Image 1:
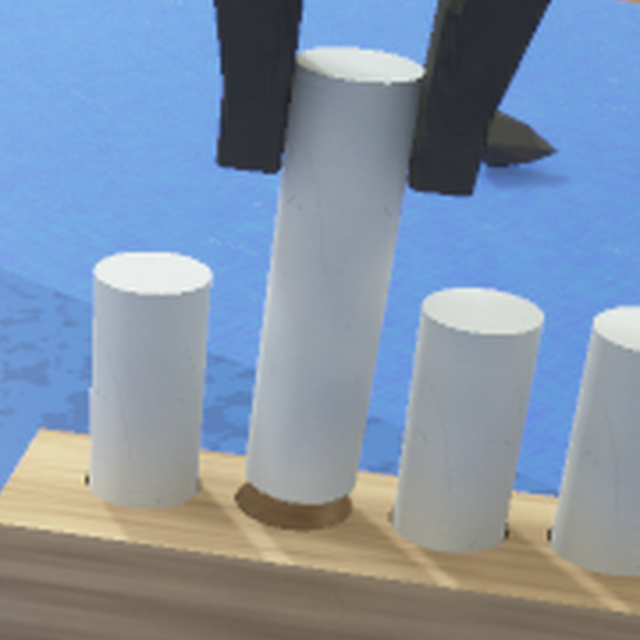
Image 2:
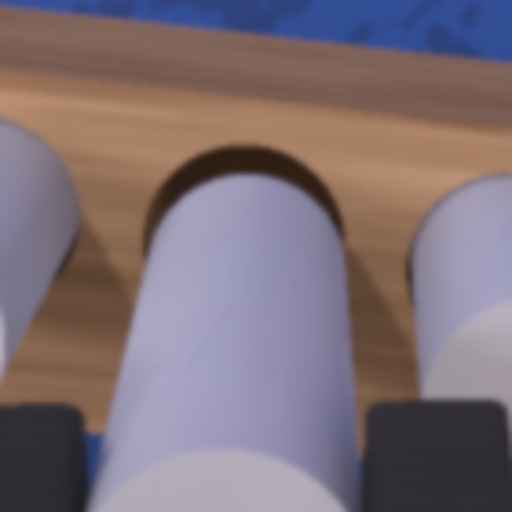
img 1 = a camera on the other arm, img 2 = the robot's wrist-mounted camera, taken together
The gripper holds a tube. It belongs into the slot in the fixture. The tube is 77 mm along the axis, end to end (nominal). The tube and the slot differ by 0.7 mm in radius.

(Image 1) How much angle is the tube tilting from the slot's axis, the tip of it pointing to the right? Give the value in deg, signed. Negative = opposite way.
-2
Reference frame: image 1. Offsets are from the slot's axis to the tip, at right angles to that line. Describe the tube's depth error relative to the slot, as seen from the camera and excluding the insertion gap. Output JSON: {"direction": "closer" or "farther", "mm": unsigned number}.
{"direction": "closer", "mm": 1.2}
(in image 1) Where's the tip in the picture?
(299, 480)
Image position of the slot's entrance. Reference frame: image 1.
(293, 501)
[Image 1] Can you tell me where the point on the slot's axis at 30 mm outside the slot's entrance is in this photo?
(308, 355)
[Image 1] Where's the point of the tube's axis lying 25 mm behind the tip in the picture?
(317, 357)
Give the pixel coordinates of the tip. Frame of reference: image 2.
(246, 267)
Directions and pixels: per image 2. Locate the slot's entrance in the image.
(244, 242)
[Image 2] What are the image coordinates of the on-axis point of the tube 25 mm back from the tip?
(240, 344)
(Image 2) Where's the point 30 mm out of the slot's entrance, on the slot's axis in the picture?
(224, 331)
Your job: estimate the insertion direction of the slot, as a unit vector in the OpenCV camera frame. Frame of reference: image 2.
[-0.03, -0.14, 0.99]
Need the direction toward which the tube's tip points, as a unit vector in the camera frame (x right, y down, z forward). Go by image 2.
[-0.07, -0.15, 0.99]
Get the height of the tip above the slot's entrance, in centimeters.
0.53
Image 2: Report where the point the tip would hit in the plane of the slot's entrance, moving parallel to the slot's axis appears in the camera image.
(249, 253)
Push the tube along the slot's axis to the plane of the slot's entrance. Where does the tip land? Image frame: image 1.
(297, 504)
